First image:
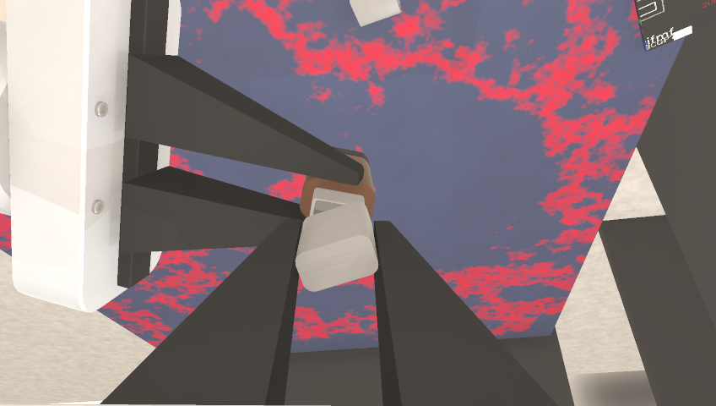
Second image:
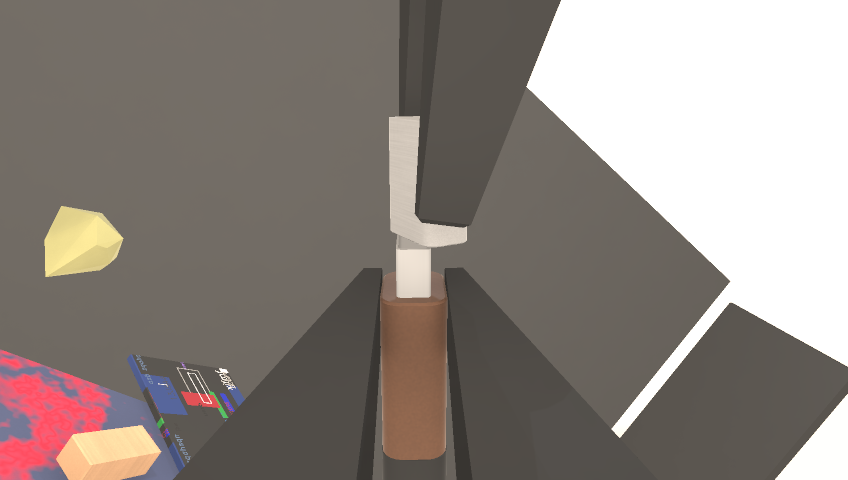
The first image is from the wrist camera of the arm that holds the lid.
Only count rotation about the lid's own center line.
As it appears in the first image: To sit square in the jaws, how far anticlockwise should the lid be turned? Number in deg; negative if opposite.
-19.7
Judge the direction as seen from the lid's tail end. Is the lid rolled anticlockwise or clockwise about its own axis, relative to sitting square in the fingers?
Anticlockwise
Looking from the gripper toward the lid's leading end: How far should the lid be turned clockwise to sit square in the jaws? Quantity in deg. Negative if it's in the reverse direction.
+19.7
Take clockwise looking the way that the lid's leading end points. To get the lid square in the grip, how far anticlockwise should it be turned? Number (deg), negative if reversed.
-19.7
